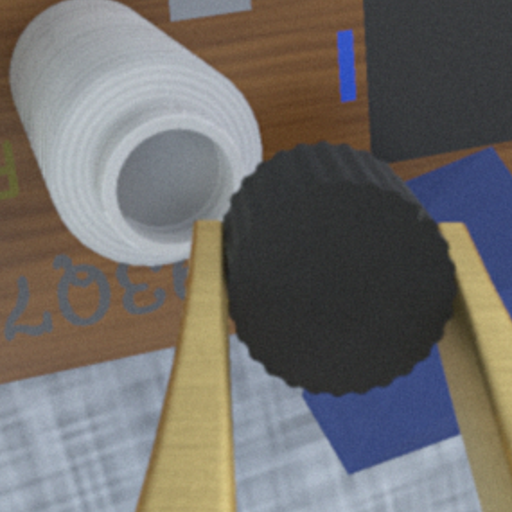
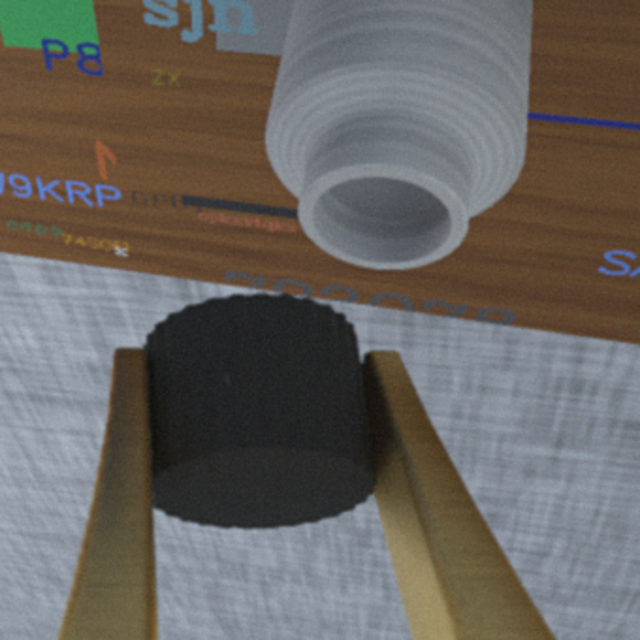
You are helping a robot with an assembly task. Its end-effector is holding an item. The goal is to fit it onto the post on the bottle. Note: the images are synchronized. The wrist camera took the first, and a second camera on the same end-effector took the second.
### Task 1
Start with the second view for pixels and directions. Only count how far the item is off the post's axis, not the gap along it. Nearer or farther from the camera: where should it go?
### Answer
farther

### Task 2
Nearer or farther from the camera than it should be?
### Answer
nearer

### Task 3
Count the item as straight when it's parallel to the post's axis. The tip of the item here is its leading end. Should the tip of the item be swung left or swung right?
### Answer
It should be swung right.

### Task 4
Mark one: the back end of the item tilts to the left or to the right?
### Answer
right

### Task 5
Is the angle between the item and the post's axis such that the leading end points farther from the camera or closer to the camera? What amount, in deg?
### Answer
closer, 3.2°
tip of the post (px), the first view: [175, 187]
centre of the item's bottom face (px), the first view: [320, 238]
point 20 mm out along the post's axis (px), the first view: [207, 228]
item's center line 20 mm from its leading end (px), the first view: [340, 289]
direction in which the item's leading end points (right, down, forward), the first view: [0.00, -0.25, 0.97]
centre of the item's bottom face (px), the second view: [249, 346]
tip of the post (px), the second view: [380, 221]
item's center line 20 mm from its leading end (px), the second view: [259, 486]
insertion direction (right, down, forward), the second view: [0.25, -0.81, 0.54]
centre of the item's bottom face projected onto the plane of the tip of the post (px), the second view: [279, 199]
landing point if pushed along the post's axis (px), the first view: [263, 184]

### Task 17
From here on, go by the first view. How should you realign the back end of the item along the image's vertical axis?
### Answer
Tilt it down

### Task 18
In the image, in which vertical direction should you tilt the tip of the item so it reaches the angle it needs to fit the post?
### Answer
Up
